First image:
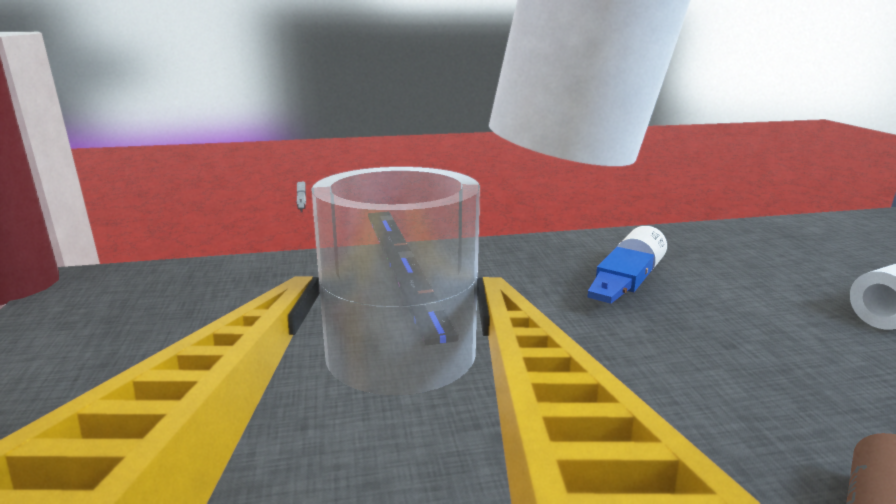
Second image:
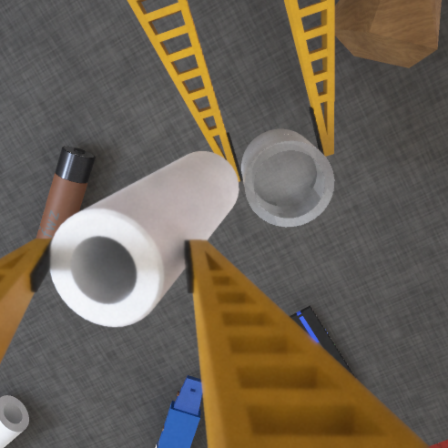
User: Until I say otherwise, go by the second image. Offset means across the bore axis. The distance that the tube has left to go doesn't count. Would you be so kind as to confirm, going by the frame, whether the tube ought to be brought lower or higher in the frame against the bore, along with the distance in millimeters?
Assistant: Lower, 1.2 mm
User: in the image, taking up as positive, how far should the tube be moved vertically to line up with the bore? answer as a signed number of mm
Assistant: -1.2 mm
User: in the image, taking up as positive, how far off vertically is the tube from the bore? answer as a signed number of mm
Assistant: +1.2 mm
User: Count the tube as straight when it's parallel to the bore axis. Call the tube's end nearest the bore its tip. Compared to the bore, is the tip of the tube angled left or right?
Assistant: Right.
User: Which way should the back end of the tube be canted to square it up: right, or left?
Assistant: It should be canted right.
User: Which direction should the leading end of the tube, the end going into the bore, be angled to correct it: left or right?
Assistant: left
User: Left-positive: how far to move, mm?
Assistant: -34.7 mm
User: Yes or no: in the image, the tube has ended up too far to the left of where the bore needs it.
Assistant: Yes
